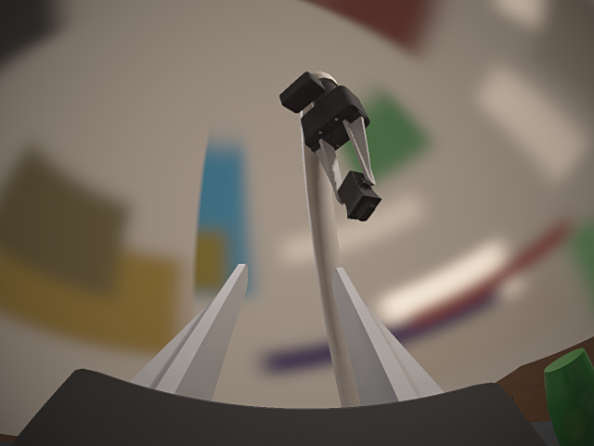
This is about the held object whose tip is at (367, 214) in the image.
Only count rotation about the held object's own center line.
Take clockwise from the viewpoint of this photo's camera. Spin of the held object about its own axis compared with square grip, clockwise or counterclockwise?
counterclockwise
